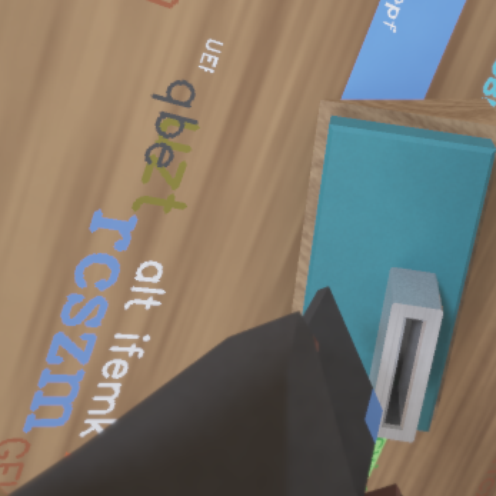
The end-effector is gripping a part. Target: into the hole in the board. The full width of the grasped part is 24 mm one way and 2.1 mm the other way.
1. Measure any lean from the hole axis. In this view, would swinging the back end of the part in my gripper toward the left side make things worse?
Yes

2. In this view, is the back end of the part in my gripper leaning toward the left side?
Yes

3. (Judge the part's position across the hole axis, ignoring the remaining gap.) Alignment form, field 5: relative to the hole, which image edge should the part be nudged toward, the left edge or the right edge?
Right edge

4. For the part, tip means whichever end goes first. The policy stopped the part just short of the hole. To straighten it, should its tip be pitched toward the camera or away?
Its tip should be pitched toward the camera.

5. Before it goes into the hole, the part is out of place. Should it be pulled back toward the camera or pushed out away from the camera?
Pushed out

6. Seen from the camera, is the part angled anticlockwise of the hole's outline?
Yes

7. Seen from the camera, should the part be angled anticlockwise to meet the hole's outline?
No

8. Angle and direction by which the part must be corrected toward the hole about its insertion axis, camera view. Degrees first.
32° clockwise
